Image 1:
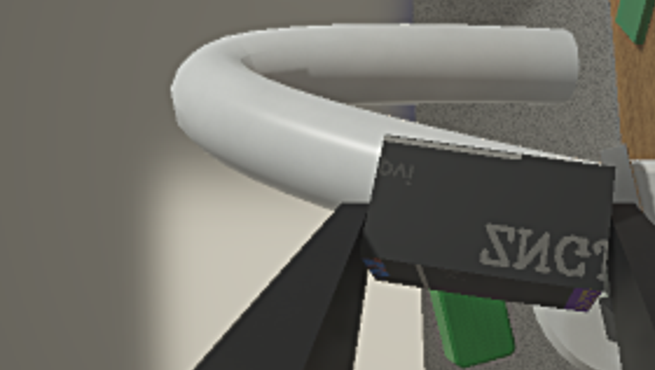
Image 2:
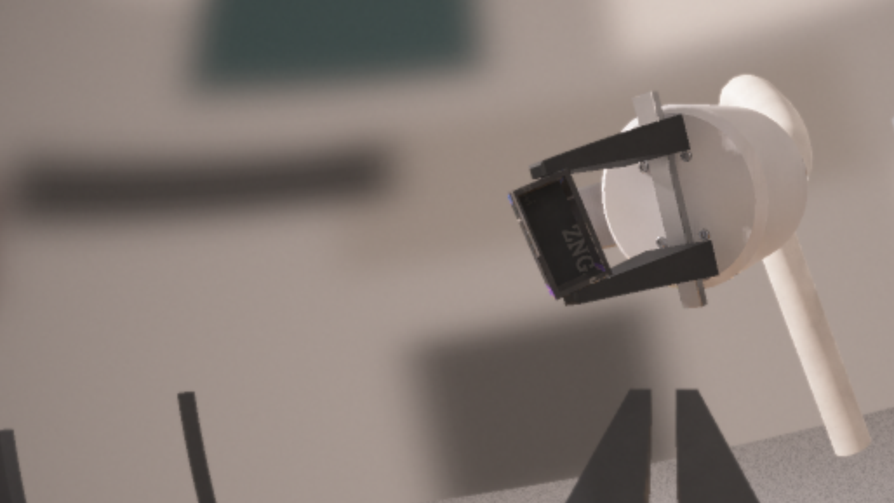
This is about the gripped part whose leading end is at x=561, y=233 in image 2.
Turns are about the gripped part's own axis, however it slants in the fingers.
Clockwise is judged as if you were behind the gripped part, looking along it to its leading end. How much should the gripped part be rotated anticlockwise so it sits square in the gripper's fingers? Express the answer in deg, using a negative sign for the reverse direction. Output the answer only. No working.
+9
